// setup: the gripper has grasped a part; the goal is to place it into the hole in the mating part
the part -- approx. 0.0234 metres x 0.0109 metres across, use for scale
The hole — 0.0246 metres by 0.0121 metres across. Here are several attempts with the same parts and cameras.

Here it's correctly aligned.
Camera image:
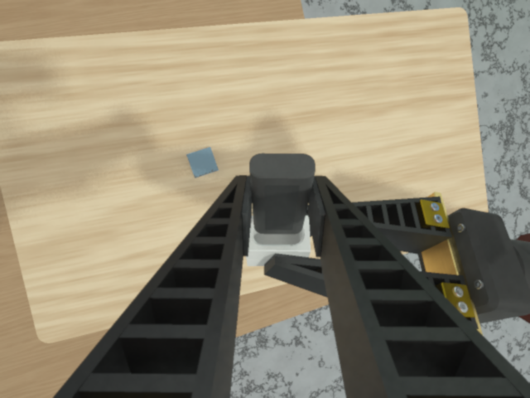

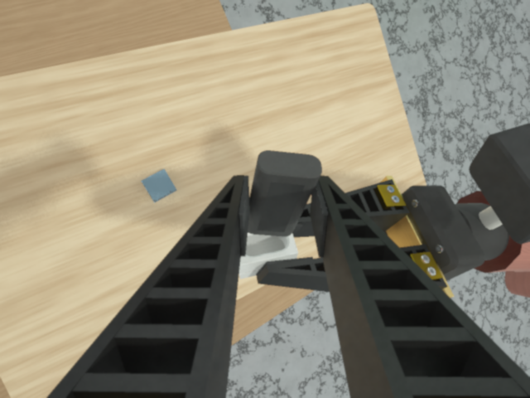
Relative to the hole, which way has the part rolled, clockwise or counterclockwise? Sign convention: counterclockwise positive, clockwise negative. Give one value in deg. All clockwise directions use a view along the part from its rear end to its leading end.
-14.1
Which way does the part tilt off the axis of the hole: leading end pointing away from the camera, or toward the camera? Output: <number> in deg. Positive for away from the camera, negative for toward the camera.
-2.2
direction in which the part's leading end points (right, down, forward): [-0.15, 0.53, 0.84]
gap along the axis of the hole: 22.9 mm

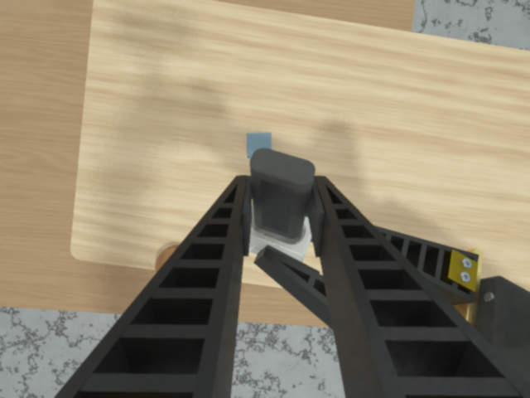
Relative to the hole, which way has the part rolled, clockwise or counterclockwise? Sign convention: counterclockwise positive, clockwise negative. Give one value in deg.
2.2
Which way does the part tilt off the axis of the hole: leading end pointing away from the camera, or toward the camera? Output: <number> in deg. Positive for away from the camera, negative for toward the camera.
0.0
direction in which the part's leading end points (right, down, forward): [0.00, 0.50, 0.87]
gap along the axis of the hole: 1.8 mm

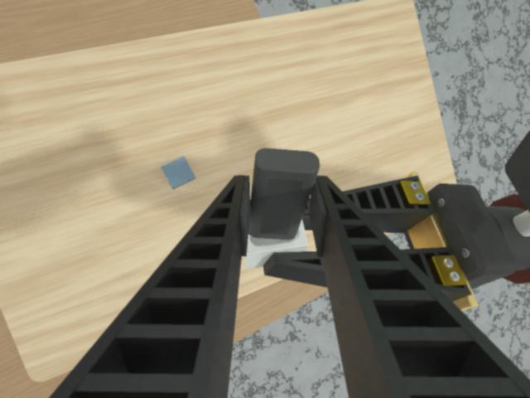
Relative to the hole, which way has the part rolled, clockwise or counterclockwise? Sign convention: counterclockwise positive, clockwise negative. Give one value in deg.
-9.0
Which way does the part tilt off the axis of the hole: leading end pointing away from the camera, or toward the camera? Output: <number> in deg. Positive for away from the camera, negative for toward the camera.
-6.8
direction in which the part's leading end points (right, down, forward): [-0.10, 0.59, 0.80]
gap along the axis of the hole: 11.8 mm

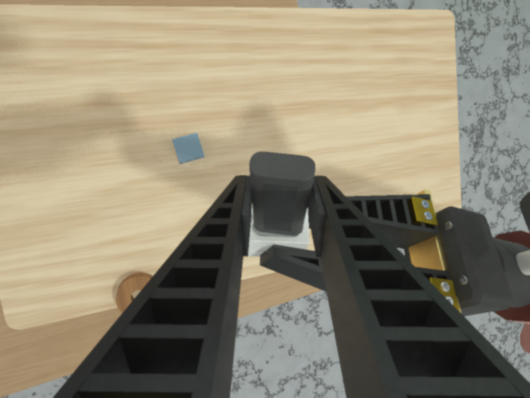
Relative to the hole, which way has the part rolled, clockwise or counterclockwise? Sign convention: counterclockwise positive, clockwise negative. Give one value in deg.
-7.2
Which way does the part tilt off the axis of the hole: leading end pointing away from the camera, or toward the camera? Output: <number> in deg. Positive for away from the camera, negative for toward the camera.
-0.3
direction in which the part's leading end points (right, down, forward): [0.00, 0.50, 0.87]
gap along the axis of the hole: 6.4 mm

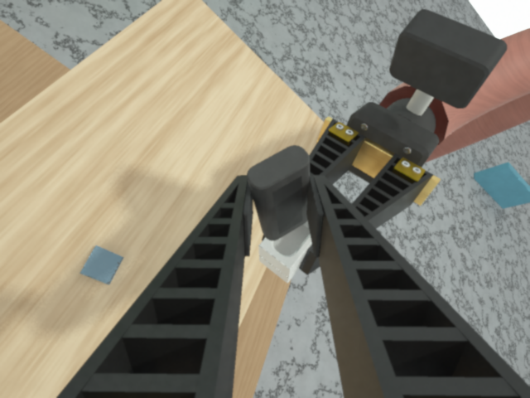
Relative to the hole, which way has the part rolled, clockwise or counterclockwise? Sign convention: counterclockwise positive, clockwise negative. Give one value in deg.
-20.1
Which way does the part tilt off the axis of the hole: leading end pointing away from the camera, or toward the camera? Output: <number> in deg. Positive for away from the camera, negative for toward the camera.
1.9
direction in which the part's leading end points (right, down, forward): [0.10, 0.48, 0.87]
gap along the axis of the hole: 10.2 mm
